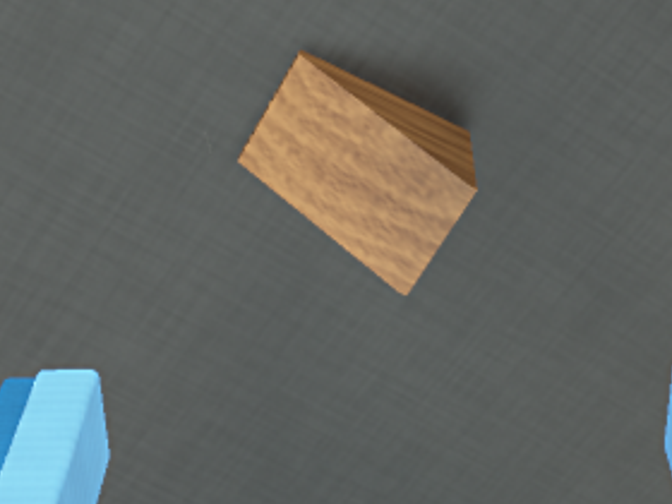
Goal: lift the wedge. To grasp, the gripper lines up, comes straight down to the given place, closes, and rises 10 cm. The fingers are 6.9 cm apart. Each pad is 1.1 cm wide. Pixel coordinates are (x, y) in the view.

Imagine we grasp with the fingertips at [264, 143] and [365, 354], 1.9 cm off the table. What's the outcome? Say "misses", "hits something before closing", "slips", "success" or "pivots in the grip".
slips
